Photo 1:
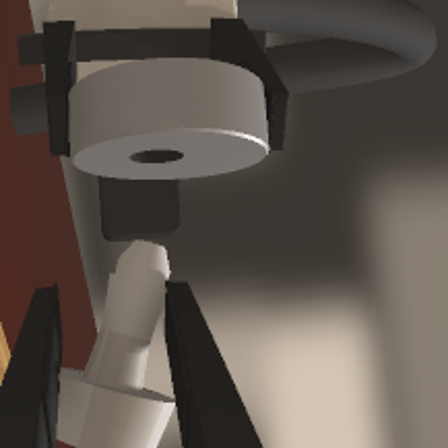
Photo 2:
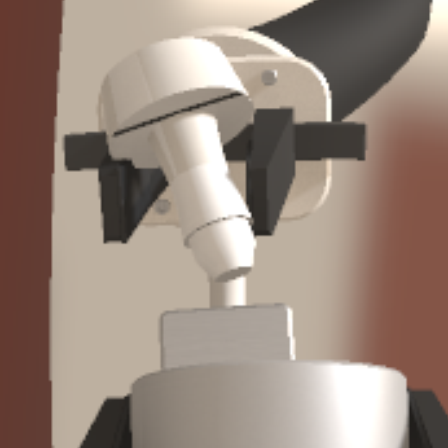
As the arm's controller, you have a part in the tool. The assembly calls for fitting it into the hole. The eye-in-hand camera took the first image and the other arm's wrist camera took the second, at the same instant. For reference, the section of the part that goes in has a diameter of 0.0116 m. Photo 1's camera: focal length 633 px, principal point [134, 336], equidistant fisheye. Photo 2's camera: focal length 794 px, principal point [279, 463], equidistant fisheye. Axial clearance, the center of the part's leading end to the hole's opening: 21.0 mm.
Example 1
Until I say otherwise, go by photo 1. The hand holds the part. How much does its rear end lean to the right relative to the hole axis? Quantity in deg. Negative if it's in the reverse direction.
-18

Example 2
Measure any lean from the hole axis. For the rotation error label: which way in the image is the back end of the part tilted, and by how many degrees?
Left, 18°
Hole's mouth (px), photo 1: [156, 156]
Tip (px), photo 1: [150, 244]
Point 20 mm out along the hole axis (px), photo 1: [160, 242]
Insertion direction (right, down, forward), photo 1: [-0.04, -1.00, -0.03]
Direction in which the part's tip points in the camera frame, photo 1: [0.26, -0.96, -0.01]
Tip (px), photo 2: [233, 274]
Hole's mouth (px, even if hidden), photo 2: [249, 384]
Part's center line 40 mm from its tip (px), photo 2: [169, 95]
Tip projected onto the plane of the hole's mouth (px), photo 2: [235, 387]
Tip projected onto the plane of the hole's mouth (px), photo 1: [145, 152]
